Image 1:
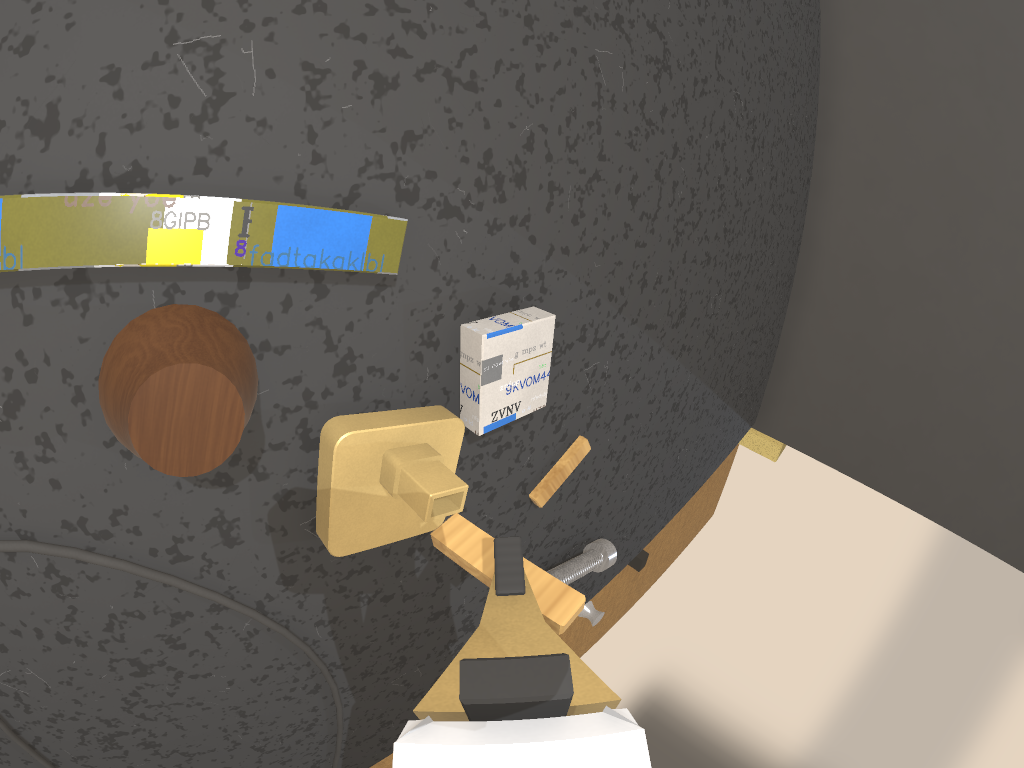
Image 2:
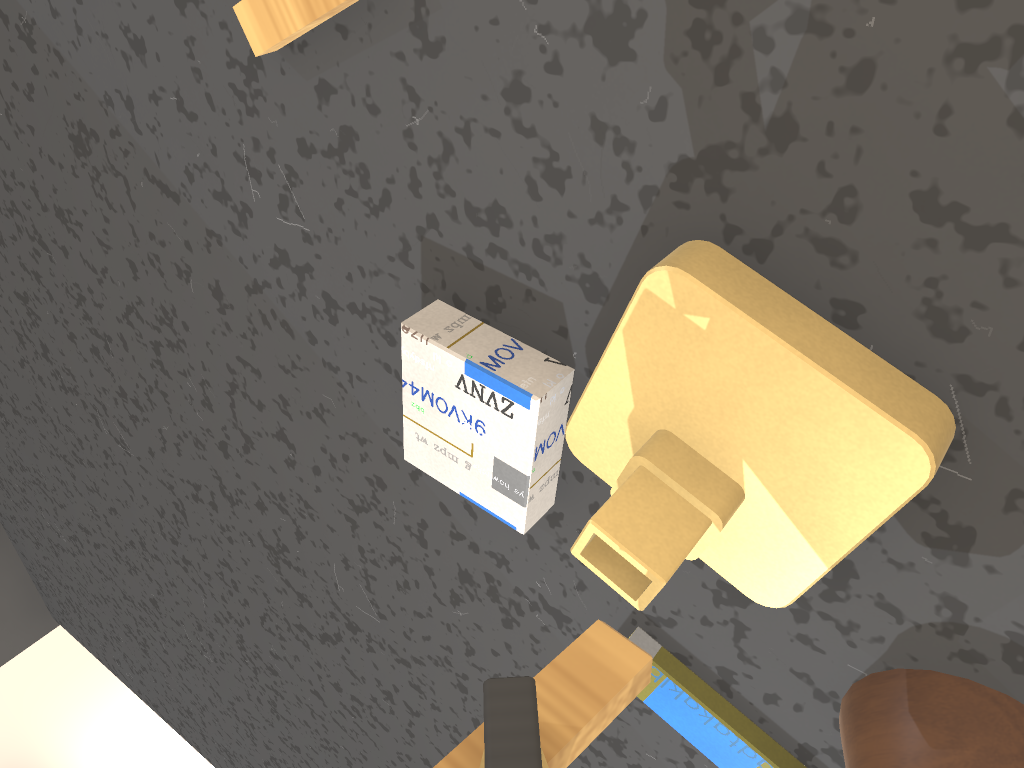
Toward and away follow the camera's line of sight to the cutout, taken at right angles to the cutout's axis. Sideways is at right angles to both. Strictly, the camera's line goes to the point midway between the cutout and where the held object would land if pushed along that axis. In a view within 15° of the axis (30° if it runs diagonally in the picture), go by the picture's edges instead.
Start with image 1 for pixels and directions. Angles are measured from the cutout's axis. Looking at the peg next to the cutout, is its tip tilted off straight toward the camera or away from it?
Its tip is tilted off toward the camera.
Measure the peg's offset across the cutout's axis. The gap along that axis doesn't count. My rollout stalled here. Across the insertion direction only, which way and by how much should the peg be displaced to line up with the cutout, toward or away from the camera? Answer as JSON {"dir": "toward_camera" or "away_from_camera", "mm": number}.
{"dir": "away_from_camera", "mm": 6.9}
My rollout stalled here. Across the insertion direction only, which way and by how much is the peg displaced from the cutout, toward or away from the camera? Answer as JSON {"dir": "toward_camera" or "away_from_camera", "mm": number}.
{"dir": "toward_camera", "mm": 6.9}
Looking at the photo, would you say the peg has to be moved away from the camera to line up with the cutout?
Yes
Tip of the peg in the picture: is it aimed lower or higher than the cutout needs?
lower
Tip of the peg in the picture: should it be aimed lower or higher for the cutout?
higher
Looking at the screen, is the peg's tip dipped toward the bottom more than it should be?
Yes
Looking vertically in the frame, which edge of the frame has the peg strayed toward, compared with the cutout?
The bottom edge
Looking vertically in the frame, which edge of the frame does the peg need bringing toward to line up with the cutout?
The top edge
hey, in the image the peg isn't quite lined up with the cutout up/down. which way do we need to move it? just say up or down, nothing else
up
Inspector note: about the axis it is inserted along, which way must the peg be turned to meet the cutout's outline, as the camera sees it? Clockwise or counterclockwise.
clockwise
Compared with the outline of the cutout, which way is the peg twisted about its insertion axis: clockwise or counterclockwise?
It's twisted counterclockwise.
